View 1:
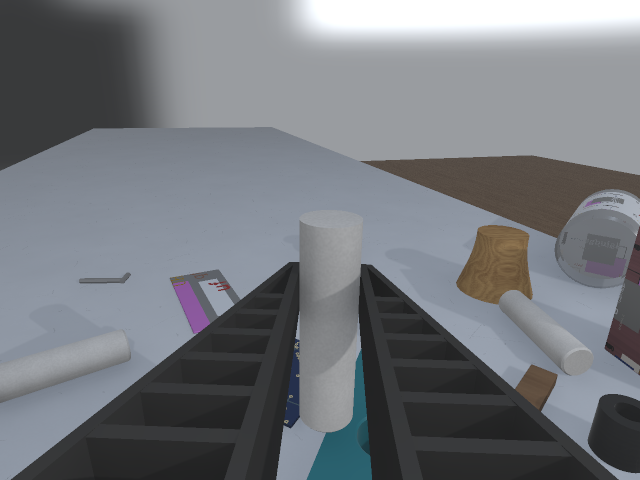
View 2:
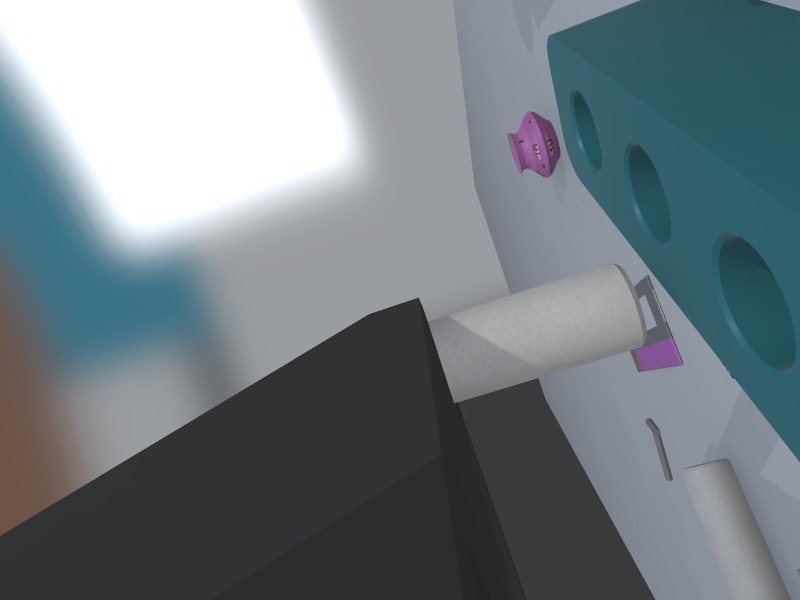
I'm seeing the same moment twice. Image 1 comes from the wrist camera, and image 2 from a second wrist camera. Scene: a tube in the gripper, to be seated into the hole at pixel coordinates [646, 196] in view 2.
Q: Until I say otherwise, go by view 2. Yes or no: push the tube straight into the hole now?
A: No. Shift the tube 17.4 mm toward the top of the picture and 7.6 mm nearer to the camera. Then guide it straight in.
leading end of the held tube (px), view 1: (326, 414)
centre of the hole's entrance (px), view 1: (385, 435)
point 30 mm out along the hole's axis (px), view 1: (392, 354)
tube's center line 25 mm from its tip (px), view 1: (327, 345)
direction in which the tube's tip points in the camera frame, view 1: [-0.02, 0.94, 0.33]
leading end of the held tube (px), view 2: (629, 303)
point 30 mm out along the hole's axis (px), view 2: (480, 252)
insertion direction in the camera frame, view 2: [0.94, -0.31, -0.14]
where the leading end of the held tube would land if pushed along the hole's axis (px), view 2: (665, 291)
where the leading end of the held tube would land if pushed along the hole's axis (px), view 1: (325, 430)
